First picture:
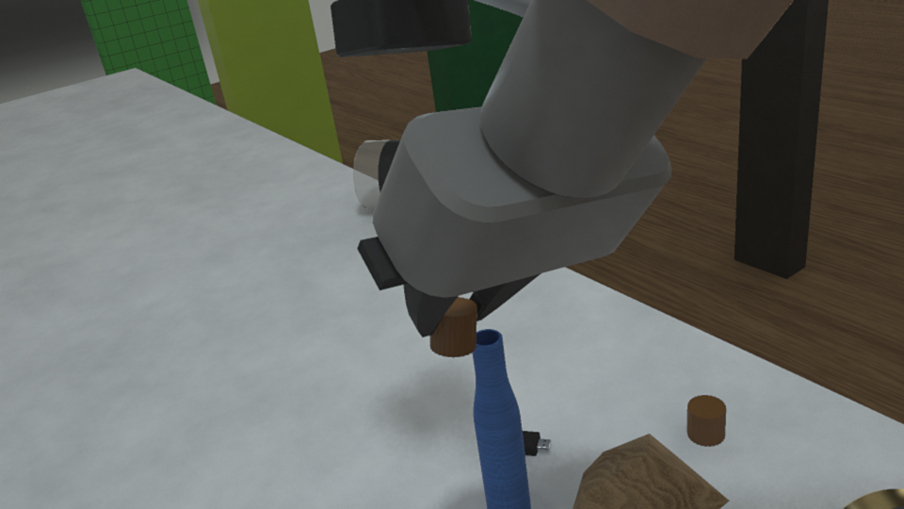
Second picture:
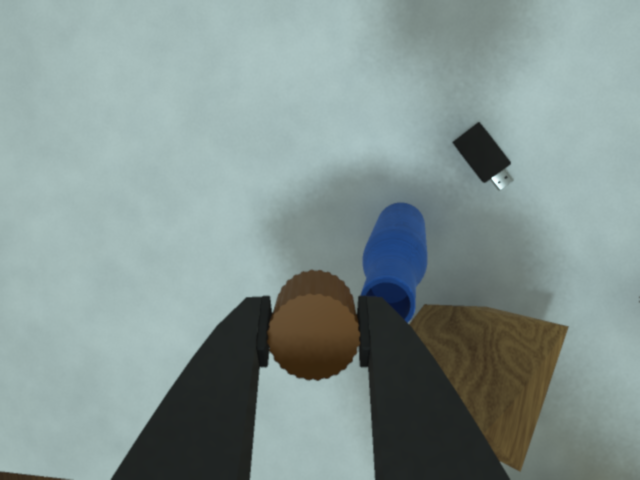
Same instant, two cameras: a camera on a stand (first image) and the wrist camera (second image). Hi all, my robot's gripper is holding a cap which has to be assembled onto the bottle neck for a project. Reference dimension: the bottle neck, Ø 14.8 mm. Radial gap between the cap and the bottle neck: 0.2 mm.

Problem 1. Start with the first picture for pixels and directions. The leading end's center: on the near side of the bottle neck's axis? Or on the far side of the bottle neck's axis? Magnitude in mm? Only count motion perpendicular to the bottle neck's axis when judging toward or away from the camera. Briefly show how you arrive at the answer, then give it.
The first picture: leading end at [452, 346], bottle neck at [486, 337]
The second picture: leading end at [315, 307], bottle neck at [386, 304]
Let g be the gap along the axis, d the offset away from the first picture's camera, and s the offset to the right in the first picture
s ≈ -15.4 mm
In the first picture it looks -1.9 mm out along the axis: 0.83 g + 0.56 d + 0.01 s = -1.9
In the second picture it looks 4.3 mm out along the axis: 0.35 g - 0.86 d + 0.37 s = 4.3
Solving: g = 4.5 mm, d = -9.8 mm
Answer: 9.8 mm to the near side
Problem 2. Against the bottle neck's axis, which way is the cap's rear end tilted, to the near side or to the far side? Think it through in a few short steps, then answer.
If it were straight, the cap would be seen about 56° from end-on
It's seen about 62° from end-on
Its rear end leans 62 - 56 = 6° to the far side, so its leading end points to the near side
Answer: far side
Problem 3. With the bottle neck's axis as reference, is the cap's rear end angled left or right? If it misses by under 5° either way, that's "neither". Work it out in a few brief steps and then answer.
Leading end at [452, 346]
10 mm back along its center line: [453, 326]
If it were straight, that would be at [450, 327]
The difference has a component of 3.4 px right
At about 2.28 px/mm, that's 3.4 / 2.28 = 1.5 mm
Its rear end leans asin(1.5 / 10) = 9° that way, so its leading end points left
Answer: right
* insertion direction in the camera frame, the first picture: [0.13, 0.87, 0.47]
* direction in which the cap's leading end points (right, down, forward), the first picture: [-0.01, 0.93, 0.36]
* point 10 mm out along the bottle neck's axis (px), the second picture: [384, 318]
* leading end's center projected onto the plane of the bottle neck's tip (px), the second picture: [318, 301]
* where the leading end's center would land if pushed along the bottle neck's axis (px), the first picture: [454, 354]
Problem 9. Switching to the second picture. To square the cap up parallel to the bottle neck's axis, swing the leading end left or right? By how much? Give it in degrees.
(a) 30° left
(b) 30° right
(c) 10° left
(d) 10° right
d
